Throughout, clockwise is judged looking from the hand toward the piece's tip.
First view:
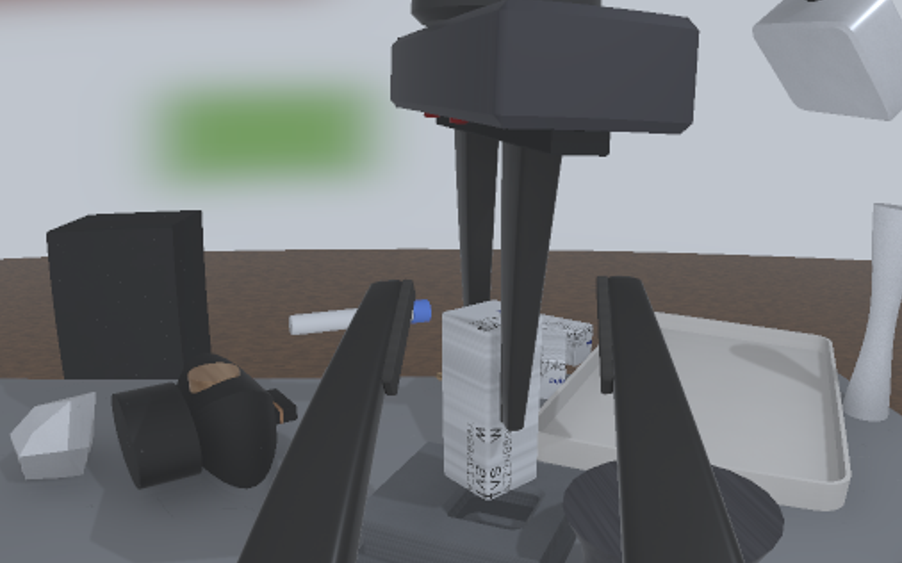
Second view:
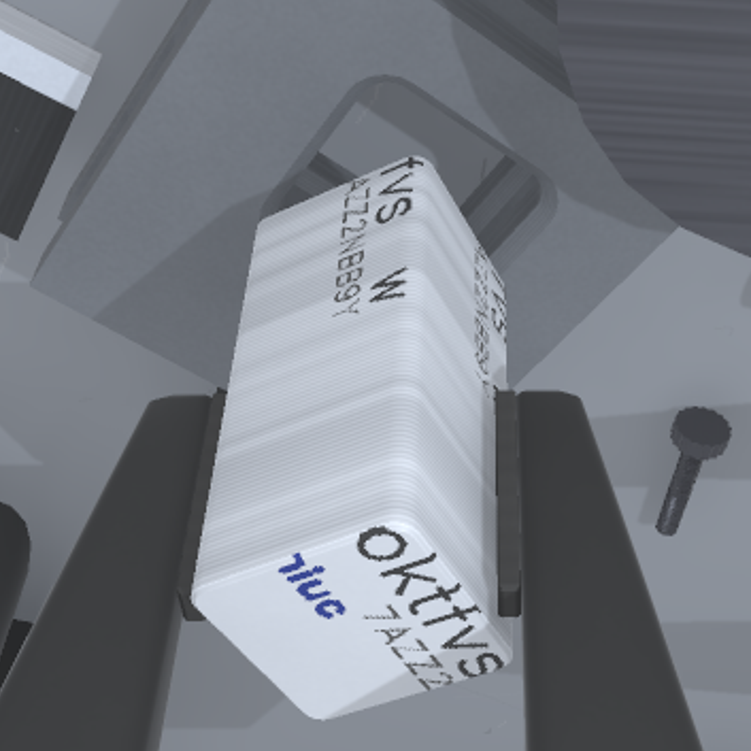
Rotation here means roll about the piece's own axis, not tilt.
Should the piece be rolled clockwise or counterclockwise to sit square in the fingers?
clockwise

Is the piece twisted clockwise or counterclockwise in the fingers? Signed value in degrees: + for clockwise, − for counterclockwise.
-25

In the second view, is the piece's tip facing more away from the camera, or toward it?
away

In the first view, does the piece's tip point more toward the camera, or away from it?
away
